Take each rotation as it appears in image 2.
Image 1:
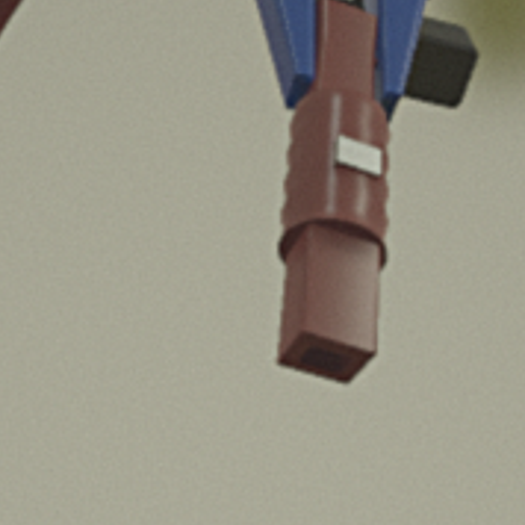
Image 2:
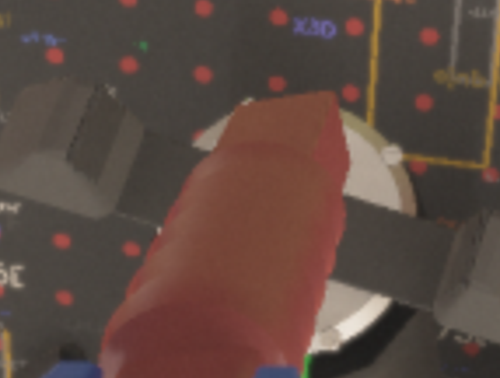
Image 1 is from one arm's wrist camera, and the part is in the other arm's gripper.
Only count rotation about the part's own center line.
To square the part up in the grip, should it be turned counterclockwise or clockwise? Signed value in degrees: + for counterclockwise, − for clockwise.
-9
